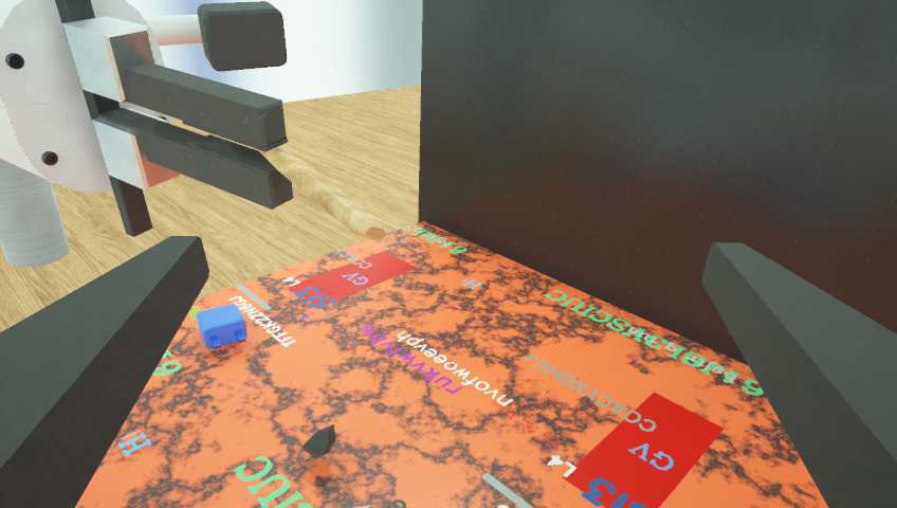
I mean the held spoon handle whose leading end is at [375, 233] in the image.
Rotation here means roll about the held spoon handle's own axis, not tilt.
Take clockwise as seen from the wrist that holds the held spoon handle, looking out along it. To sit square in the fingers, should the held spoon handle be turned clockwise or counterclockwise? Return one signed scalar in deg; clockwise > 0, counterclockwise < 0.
31
